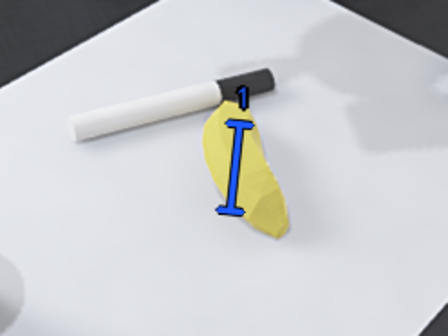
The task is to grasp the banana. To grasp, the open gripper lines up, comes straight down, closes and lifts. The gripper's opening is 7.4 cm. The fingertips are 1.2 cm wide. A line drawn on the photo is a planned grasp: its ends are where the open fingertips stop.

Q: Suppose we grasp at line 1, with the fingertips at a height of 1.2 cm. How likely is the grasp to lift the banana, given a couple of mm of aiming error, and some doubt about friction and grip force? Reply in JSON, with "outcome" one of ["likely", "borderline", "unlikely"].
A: {"outcome": "unlikely"}
